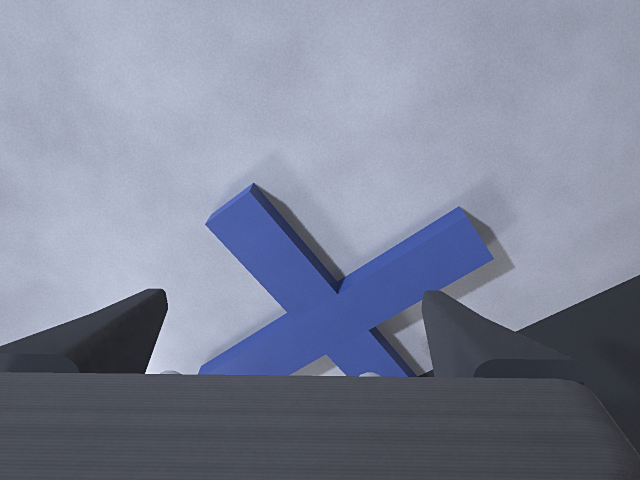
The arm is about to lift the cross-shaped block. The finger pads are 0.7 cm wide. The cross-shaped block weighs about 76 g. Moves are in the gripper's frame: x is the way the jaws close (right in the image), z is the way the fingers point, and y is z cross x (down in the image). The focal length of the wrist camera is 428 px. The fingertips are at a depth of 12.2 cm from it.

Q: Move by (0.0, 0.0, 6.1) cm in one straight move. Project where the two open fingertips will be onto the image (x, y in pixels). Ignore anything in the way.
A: (217, 216) and (393, 216)

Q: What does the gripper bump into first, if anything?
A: Nothing

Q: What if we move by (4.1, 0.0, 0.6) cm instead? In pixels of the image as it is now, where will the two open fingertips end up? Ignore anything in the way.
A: (310, 289) and (558, 291)

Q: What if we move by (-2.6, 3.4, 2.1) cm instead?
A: (130, 343) and (328, 345)

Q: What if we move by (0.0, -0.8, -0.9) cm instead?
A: (150, 293) and (432, 295)

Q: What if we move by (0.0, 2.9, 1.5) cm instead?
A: (195, 344) and (405, 346)
